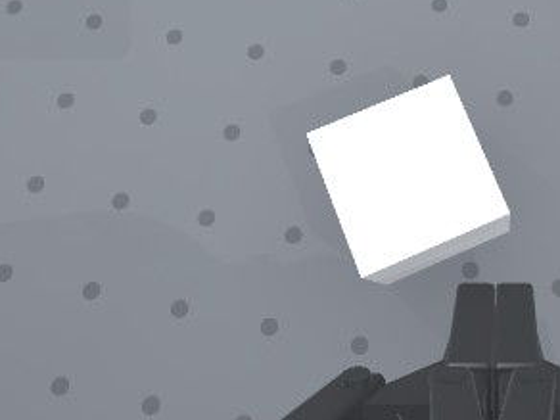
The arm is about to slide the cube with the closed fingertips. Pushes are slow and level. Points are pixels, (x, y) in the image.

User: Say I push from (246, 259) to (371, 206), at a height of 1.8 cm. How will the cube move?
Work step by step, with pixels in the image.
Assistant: In the image, it goes mostly right.
The center of mass is at (416, 186).
The push's line passes through the center of mass.
Pushing right, through the center of mass, slides it with almost no turn.
Answer: It slides along with almost no turn.
